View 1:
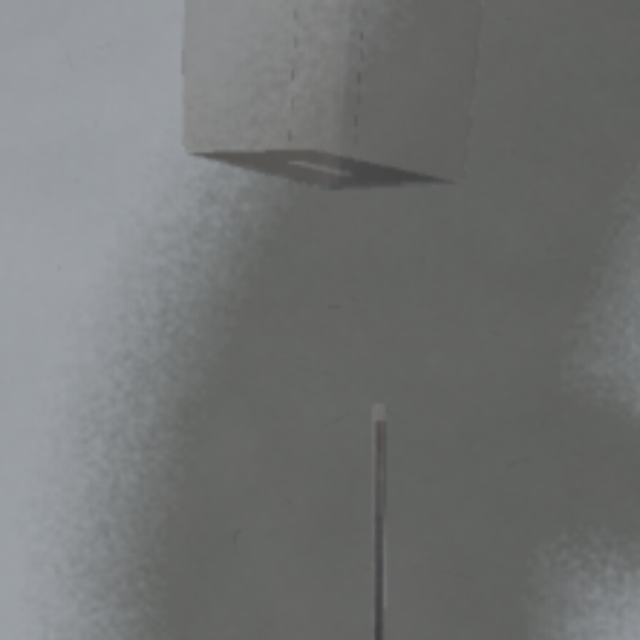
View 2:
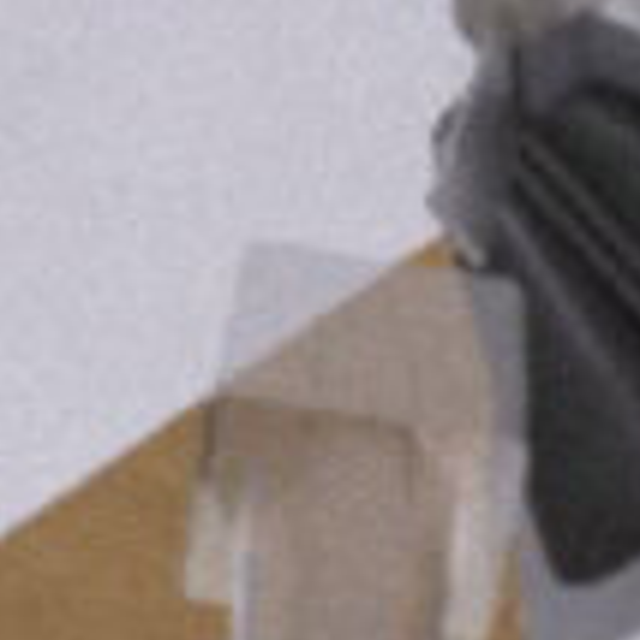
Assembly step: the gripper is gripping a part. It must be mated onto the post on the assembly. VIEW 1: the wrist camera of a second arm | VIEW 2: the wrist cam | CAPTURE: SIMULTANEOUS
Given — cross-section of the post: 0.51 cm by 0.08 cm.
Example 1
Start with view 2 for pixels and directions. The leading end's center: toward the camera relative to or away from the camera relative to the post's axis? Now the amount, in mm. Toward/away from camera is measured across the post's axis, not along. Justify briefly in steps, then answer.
View 2: leading end at (367, 351), post at (453, 230)
View 1: leading end at (320, 167), post at (378, 412)
Let g be the gap along the axis, d the offset away from view 2's camera, and s the offset to the right in view 2
s ≈ -2.3 mm
In view 2 it looks 7.6 mm out along the axis: 0.33 g + 0.94 d + 0.02 s = 7.6
In view 1 it looks 14.5 mm out along the axis: 0.98 g - 0.12 d - 0.19 s = 14.5
Solving: g = 14.7 mm, d = 3.0 mm
Answer: away, 3.0 mm

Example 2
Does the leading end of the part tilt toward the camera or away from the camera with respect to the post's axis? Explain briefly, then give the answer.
Leading end at (367, 351)
30 mm back along its center line: (344, 590)
If it were straight, that would be at (279, 588)
The difference has a component of 18.1 px toward the camera
At about 19.63 px/mm, that's 18.1 / 19.63 = 0.9 mm
Its rear end leans asin(0.9 / 30) = 2° that way, so its leading end points away from the camera
Answer: away

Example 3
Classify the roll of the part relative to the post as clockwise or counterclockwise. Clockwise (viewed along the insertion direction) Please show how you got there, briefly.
Across its leading end, its midline runs from (230, 328) to (505, 374)
Matched to the post, that would run from (277, 248) to (455, 451)
So it's rolled about 41° counterclockwise
Answer: counterclockwise

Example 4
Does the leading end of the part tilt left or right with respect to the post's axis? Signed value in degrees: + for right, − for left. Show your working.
Leading end at (367, 351)
30 mm back along its center line: (344, 590)
If it were straight, that would be at (279, 588)
The difference has a component of 62.4 px right
At about 22.13 px/mm, that's 62.4 / 22.13 = 2.8 mm
Its rear end leans asin(2.8 / 30) = 5° that way, so its leading end points left
Answer: -5
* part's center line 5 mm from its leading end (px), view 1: (325, 77)
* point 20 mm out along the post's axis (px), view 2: (412, 354)
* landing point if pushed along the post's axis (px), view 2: (401, 261)
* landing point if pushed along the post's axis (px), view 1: (323, 411)
